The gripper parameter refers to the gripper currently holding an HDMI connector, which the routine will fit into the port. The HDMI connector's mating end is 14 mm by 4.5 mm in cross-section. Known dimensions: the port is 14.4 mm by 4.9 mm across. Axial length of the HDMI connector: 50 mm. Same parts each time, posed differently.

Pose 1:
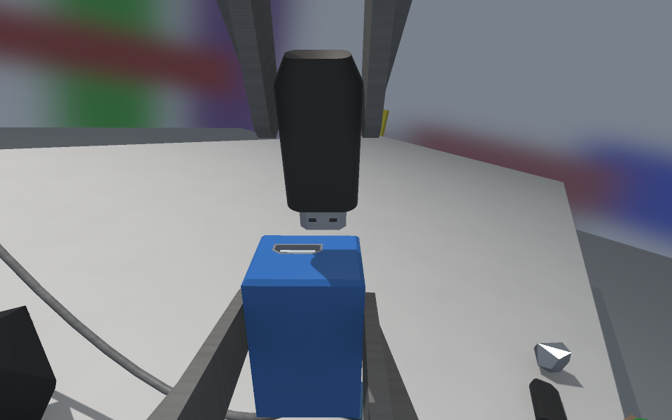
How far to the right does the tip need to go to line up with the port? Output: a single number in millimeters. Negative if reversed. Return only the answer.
-8.3
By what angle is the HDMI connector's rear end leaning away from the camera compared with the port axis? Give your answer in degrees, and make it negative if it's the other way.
-16
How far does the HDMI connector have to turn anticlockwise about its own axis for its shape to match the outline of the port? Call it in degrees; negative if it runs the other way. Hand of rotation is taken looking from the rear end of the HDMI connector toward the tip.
0
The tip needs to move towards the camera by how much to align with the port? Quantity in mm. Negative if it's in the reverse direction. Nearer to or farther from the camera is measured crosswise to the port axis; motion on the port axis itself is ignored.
-0.7
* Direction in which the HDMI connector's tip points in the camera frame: [0.00, 0.77, 0.63]

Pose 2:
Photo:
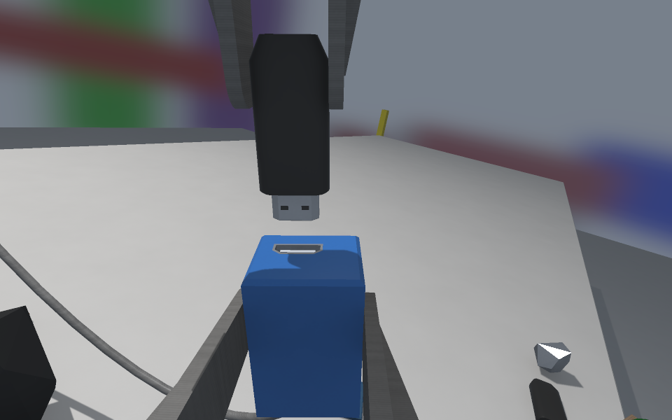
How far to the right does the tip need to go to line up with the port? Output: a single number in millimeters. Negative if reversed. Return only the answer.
0.0
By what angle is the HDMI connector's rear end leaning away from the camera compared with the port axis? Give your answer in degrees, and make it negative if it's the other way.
0
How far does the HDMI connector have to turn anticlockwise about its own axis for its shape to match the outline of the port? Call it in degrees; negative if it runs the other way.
0
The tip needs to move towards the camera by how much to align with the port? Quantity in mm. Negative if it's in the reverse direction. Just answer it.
0.0
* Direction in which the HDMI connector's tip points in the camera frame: [-0.01, 0.92, 0.39]

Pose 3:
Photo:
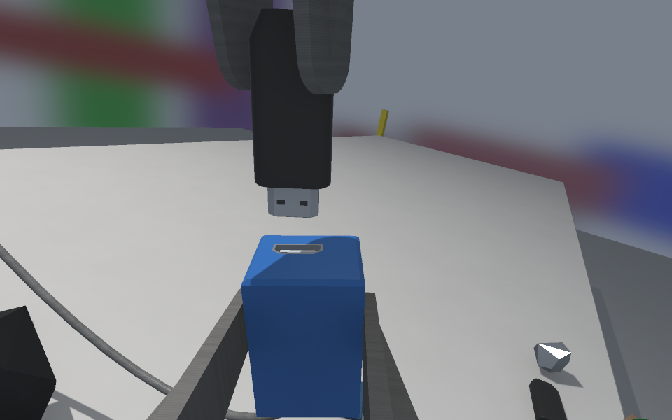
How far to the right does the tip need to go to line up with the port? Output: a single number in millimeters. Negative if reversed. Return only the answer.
+0.8
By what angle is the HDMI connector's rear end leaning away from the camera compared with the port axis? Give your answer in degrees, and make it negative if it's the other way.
+3
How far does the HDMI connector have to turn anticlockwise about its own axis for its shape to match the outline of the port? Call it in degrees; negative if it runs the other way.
+1
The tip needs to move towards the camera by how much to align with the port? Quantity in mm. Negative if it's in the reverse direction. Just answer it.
-7.5
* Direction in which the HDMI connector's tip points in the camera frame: [-0.04, 0.94, 0.35]

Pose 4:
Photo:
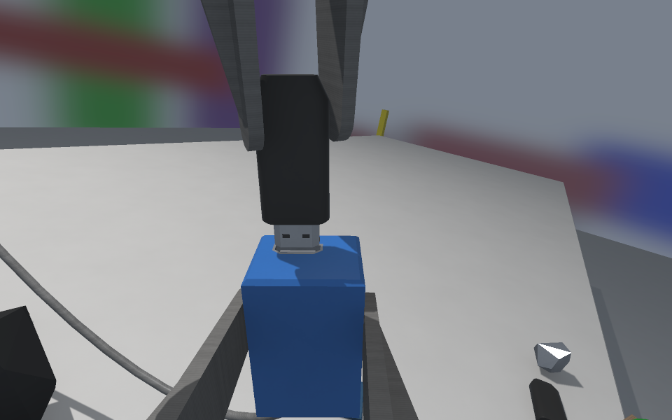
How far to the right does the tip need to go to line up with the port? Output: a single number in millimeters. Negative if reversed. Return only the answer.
0.0
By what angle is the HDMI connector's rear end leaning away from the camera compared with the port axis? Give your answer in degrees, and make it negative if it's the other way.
0
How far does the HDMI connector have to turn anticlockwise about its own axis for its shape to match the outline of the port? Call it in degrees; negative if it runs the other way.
0
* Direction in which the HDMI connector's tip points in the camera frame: [0.00, 0.92, 0.39]

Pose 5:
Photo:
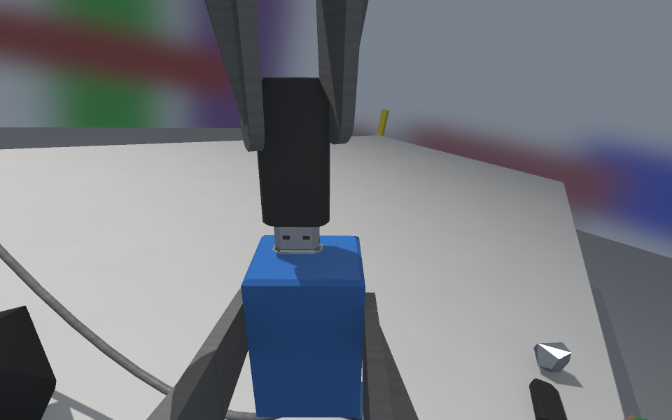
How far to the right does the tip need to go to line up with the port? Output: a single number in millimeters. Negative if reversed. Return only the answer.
0.0
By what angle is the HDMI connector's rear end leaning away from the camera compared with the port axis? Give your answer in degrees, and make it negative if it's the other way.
0
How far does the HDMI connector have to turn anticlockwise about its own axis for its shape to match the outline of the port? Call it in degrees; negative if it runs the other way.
0
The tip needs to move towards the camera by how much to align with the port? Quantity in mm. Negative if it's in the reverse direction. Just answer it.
+0.2
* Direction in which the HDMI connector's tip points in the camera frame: [-0.01, 0.92, 0.39]

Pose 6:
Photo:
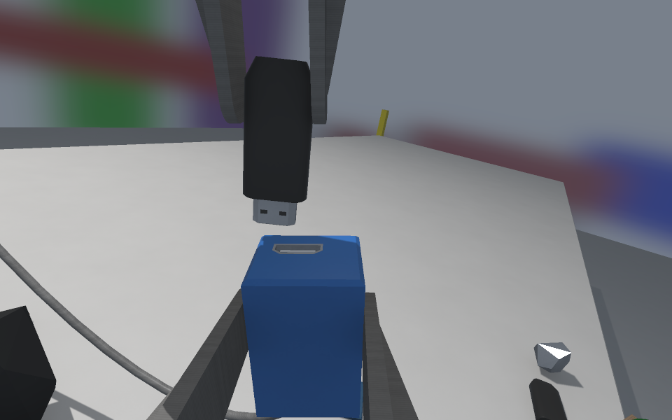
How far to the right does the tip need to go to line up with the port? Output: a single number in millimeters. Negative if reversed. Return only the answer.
+7.1
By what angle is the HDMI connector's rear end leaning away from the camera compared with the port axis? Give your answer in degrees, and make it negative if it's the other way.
+2
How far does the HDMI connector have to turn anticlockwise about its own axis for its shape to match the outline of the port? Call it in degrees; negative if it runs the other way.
+1
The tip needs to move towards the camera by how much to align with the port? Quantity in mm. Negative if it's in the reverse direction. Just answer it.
+9.3
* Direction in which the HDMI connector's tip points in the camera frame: [-0.10, 0.94, 0.34]

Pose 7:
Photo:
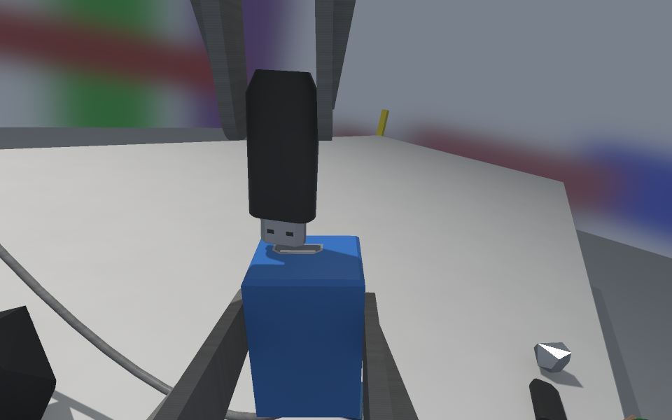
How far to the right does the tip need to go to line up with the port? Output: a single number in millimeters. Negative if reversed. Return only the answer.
+4.6
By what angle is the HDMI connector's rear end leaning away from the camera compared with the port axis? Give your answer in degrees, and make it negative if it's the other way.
+2
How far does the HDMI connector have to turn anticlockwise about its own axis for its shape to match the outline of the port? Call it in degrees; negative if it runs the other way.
+12
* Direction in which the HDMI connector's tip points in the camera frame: [-0.06, 0.94, 0.35]

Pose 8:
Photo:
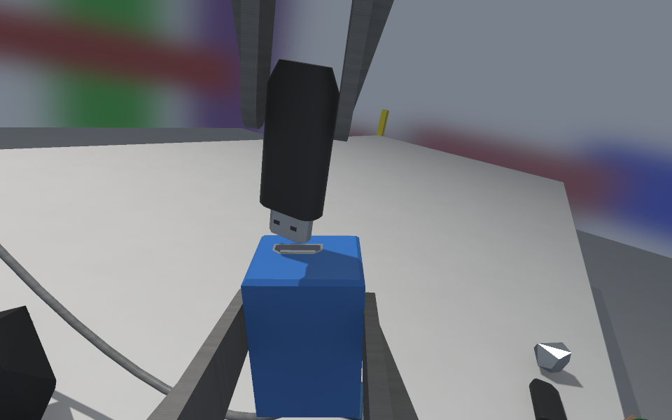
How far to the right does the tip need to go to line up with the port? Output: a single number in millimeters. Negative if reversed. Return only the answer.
+2.8
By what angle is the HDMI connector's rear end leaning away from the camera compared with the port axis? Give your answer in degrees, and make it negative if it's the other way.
-2
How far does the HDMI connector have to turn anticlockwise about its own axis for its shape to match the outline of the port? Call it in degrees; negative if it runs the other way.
+28
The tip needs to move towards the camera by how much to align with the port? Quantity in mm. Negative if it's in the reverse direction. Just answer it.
+0.6
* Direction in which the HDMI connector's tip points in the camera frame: [-0.14, 0.91, 0.39]
